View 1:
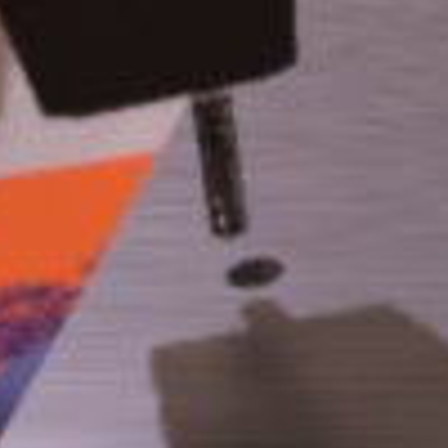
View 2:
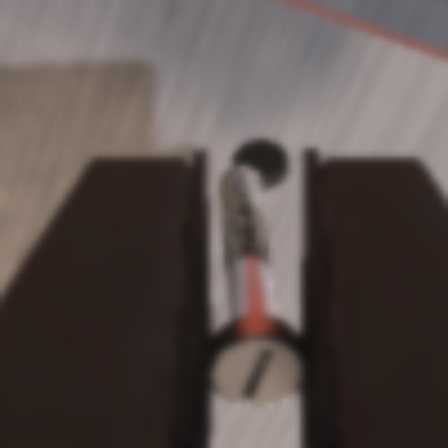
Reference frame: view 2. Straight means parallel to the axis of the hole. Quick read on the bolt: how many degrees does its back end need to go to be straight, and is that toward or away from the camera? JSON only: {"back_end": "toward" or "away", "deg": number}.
{"back_end": "toward", "deg": 2}

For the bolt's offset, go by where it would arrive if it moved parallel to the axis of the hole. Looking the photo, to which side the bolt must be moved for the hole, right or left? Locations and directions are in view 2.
Right

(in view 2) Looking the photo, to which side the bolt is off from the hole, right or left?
Left

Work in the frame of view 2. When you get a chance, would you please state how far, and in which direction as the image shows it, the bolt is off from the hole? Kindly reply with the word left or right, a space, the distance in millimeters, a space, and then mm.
left 1.5 mm

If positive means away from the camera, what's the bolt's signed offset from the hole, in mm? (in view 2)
-1.4 mm

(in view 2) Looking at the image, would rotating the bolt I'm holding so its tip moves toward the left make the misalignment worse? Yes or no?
Yes
